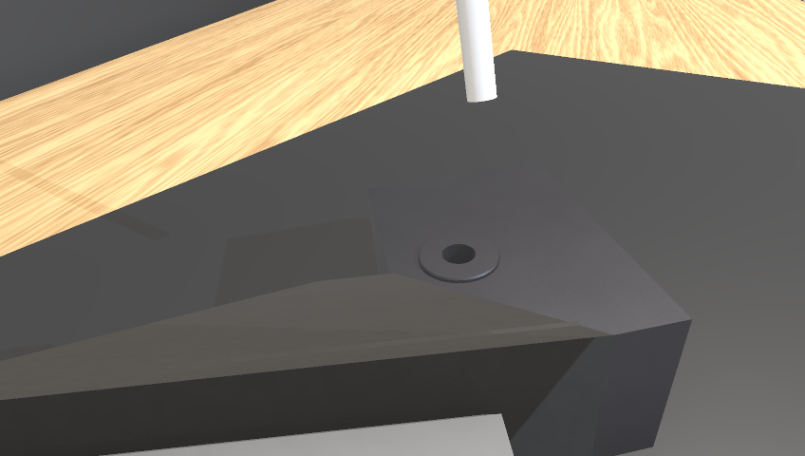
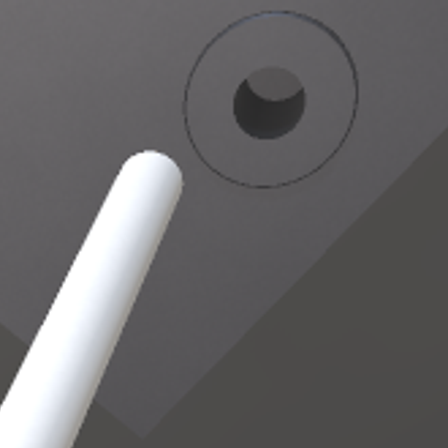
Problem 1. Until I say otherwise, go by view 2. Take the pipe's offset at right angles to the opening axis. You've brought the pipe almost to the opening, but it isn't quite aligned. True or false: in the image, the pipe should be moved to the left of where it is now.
False
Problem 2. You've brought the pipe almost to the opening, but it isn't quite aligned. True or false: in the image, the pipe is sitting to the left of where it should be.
True
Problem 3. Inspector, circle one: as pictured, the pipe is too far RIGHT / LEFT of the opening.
Left
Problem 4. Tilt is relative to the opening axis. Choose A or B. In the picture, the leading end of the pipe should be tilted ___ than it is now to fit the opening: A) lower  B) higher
A
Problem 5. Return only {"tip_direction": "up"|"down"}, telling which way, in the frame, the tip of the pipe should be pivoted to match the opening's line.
{"tip_direction": "down"}
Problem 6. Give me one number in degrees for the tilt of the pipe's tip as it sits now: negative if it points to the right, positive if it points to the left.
-3.8°
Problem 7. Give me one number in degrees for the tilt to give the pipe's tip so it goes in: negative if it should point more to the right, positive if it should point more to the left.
+3.8°
